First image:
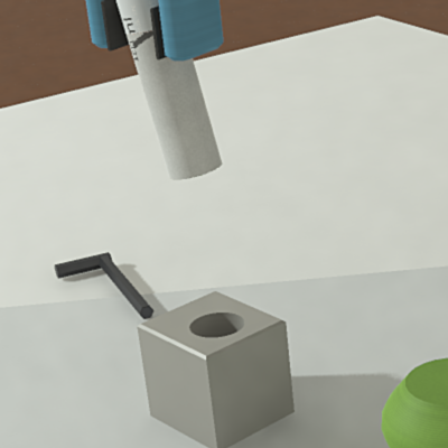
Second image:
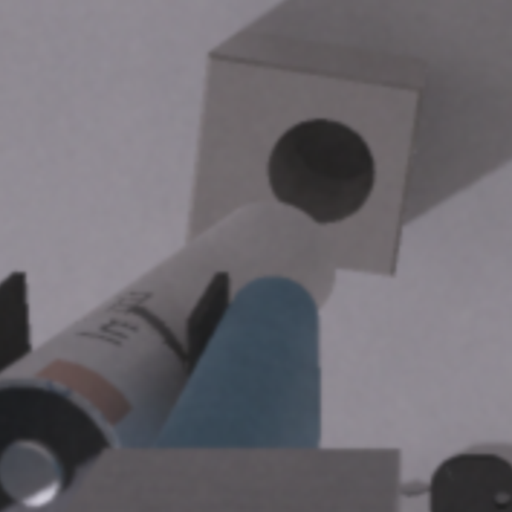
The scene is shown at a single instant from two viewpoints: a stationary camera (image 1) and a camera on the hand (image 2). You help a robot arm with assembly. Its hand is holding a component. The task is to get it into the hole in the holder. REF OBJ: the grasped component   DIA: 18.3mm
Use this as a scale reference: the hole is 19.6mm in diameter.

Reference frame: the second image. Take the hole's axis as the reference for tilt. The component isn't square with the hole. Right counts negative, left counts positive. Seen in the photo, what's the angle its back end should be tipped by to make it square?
-12°

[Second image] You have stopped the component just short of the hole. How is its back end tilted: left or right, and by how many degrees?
Left, 12°

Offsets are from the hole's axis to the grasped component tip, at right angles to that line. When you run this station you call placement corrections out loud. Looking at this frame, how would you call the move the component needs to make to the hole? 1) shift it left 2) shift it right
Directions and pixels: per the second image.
2

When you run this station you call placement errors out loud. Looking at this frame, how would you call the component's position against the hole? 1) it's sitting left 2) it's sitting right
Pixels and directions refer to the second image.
1

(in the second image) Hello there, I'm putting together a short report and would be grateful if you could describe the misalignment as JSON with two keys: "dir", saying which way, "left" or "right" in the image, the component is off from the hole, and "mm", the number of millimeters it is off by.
{"dir": "left", "mm": 0.8}
